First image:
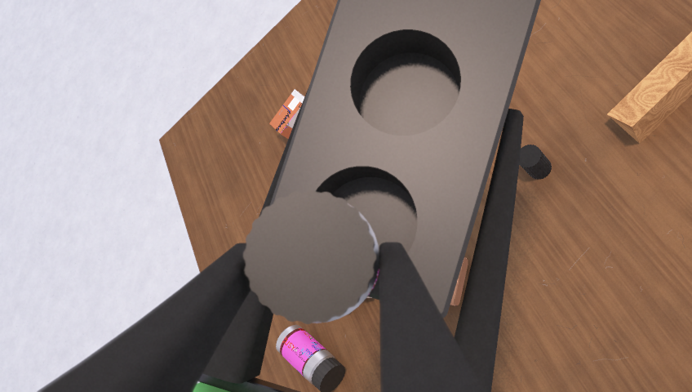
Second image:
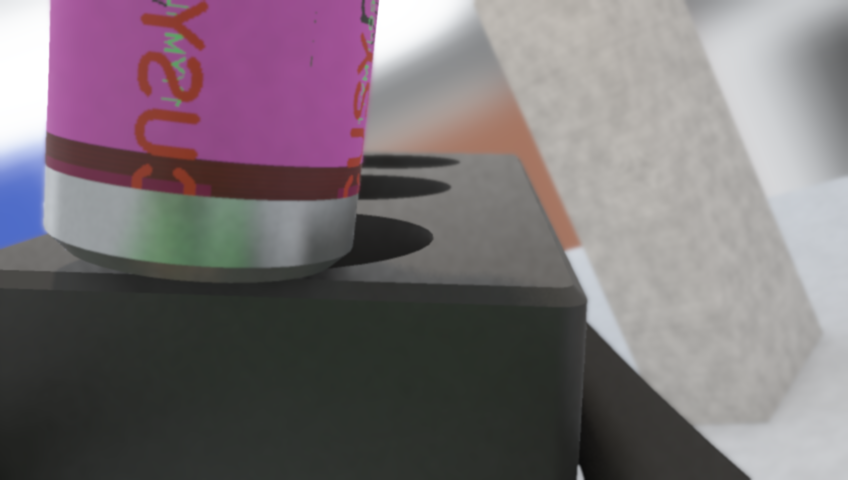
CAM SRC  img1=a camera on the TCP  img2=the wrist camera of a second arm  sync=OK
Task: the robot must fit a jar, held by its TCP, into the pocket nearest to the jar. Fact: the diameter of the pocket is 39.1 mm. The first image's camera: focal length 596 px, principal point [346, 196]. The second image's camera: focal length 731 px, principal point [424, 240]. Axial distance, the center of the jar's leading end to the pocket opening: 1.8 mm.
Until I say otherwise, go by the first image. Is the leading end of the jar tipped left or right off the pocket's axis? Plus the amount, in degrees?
7° left

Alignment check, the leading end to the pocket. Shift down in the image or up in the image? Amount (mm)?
14.6 mm up

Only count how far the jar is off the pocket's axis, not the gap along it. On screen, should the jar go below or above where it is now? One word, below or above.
above

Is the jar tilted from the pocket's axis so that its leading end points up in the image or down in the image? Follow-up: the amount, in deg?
0°

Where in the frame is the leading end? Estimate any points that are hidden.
[331, 263]

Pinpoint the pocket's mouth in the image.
[360, 221]

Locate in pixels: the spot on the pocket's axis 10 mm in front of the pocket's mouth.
[356, 218]

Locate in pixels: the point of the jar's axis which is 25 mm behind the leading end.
[325, 261]

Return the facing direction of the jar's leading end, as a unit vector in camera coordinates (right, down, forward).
[0.05, 0.14, 0.99]

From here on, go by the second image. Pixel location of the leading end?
[205, 248]

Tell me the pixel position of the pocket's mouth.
[287, 235]

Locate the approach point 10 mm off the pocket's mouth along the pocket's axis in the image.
[285, 161]

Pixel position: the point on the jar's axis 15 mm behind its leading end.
[215, 112]

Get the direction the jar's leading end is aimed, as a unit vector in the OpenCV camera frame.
[-0.13, 0.97, 0.18]

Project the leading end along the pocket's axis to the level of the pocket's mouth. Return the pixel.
[206, 264]

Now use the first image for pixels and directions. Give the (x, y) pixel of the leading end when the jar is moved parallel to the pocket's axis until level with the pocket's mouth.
[333, 264]

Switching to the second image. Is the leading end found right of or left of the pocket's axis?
left

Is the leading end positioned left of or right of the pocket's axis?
left
